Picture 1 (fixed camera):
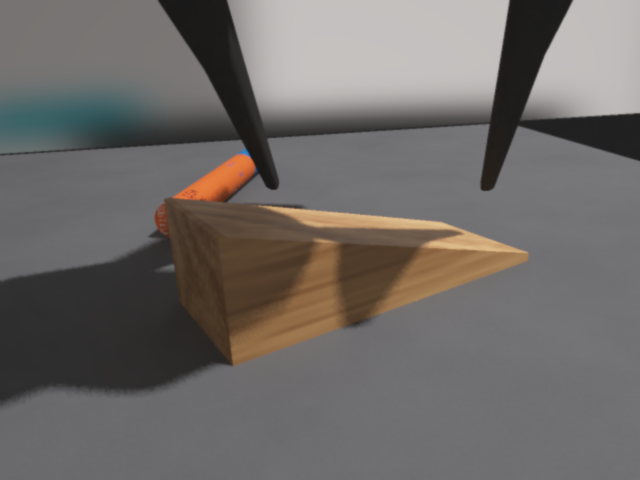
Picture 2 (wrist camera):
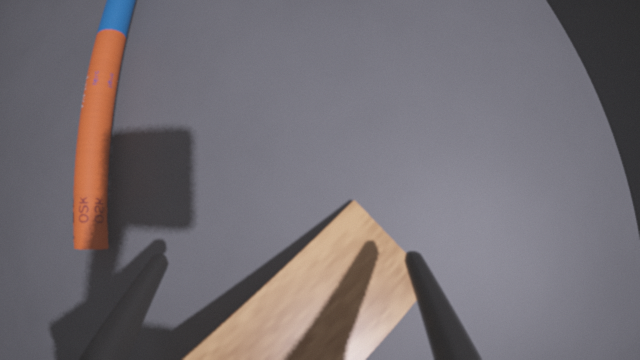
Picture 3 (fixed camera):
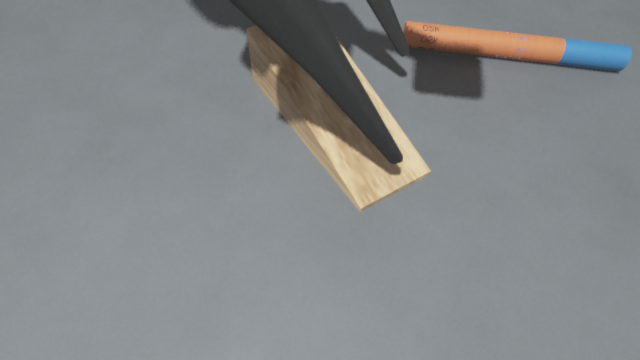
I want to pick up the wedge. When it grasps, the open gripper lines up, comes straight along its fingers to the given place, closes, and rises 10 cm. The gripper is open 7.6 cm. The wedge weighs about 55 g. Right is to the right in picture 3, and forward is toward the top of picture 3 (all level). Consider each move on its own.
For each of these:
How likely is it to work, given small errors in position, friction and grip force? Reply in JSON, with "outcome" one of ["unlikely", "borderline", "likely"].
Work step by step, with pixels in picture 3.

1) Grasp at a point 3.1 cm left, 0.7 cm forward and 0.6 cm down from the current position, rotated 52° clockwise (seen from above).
Open fingertips: [273, 120] and [399, 77]
Their height above the table: 1.8 cm
Way in: clear.
The fingers overlap it by 0.5 cm from their tips.
Width at the pads: 4.3 cm
Once gripped, the pads press on it about 5° from head-on.
Weight: about 55 g
Center of mass: [318, 90]
The pads can hold that.
Answer: {"outcome": "likely"}

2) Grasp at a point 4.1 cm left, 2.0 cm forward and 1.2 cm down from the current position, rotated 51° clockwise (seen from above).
Open fingertips: [256, 112] and [376, 71]
Their height above the table: 1.2 cm
Way in: clear.
The fingers overlap it by 2.1 cm from their tips.
Width at the pads: 4.3 cm
Once gripped, the pads press on it head-on.
Weight: about 55 g
Center of mass: [318, 90]
The pads can hold that.
Answer: {"outcome": "likely"}

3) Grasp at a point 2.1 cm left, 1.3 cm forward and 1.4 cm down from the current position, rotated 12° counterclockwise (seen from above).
Open fingertips: [349, 61] and [361, 156]
Their height above the table: 1.0 cm
Way in: a finger hits the wedge at [322, 26].
Answer: {"outcome": "unlikely"}

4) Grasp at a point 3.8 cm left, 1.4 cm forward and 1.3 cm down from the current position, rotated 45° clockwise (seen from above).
Open fingertips: [264, 126] and [378, 75]
Their height above the table: 1.1 cm
Way in: clear.
The fingers overlap it by 1.9 cm from their tips.
Width at the pads: 4.3 cm
Once gripped, the pads press on it head-on.
Weight: about 55 g
Center of mass: [318, 90]
The pads can hold that.
Answer: {"outcome": "likely"}

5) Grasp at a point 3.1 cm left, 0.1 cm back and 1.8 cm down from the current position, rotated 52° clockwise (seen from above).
Open fingertips: [272, 149] and [396, 104]
Their height above the table: 0.6 cm
Way in: clear.
The fingers overlap it by 2.0 cm from their tips.
Width at the pads: 4.3 cm
Once gripped, the pads press on it head-on.
Weight: about 55 g
Center of mass: [318, 90]
The pads can hold that.
Answer: {"outcome": "likely"}
